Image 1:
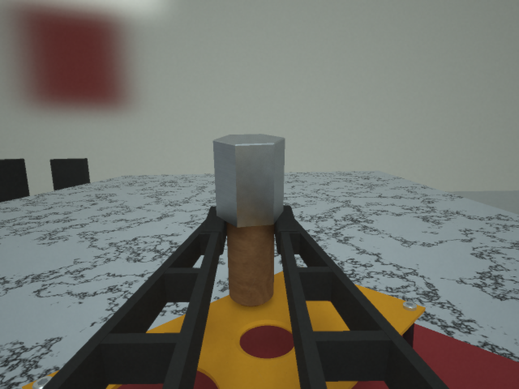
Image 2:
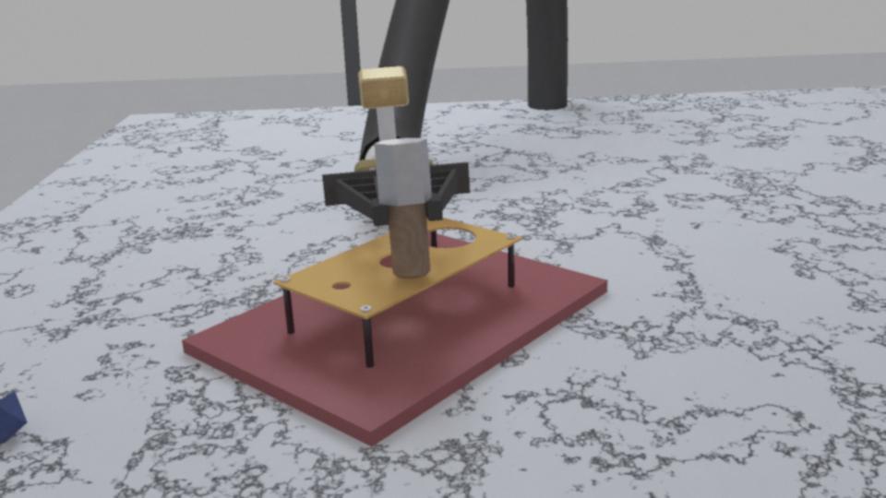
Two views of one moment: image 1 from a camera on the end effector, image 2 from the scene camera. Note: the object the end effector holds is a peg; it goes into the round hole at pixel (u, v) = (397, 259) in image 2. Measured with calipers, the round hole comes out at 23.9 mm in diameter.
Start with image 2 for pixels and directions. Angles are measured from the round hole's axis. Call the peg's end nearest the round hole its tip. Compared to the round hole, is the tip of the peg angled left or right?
Right.

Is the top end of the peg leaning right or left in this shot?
Left.

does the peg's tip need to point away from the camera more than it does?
yes

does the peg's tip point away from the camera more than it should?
no

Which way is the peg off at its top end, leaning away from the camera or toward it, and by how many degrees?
Away from the camera, 9°

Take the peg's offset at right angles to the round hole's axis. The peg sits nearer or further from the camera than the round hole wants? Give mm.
Nearer, 32.5 mm.

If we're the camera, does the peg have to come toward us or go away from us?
away from us

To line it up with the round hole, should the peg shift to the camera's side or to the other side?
the other side

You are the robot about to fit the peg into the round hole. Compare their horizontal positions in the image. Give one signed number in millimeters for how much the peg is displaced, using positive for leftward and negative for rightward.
-8.7 mm

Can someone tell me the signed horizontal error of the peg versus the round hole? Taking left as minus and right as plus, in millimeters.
+8.7 mm

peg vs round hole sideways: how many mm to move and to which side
8.7 mm, left
